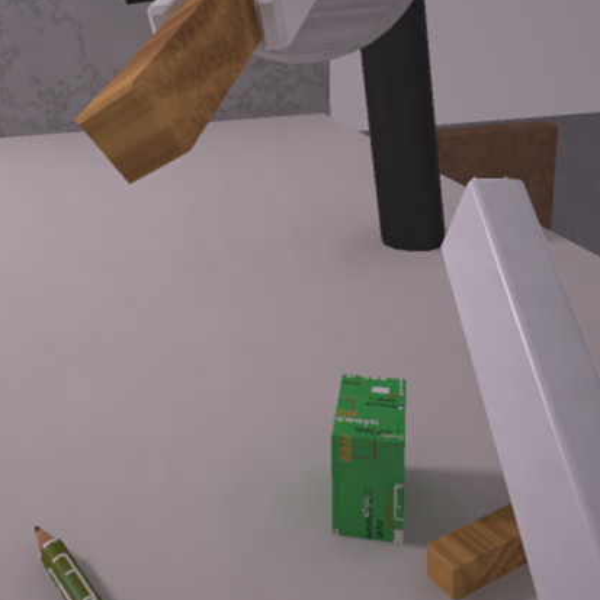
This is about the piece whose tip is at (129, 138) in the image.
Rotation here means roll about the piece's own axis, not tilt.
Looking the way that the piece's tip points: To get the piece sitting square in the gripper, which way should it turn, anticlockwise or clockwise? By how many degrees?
anticlockwise, 26.0 deg

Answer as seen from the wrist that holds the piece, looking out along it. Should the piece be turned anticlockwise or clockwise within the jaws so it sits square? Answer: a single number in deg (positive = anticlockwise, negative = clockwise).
26.0

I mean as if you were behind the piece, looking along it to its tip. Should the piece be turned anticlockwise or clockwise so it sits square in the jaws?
anticlockwise

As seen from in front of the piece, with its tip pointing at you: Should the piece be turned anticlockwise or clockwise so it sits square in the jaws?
clockwise
